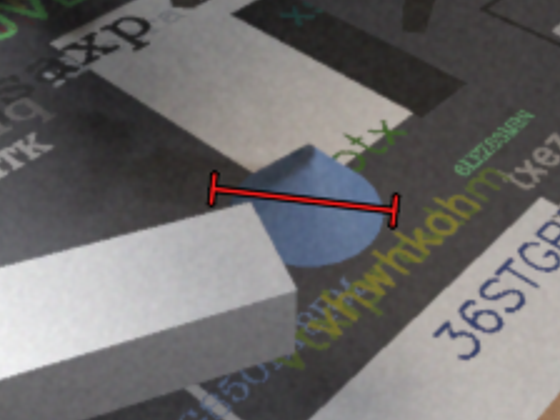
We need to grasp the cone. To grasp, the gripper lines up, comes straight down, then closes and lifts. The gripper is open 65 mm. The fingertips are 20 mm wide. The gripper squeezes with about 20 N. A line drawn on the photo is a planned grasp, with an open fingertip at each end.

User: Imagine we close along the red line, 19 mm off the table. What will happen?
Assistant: It slips out of the fingers as they lift.
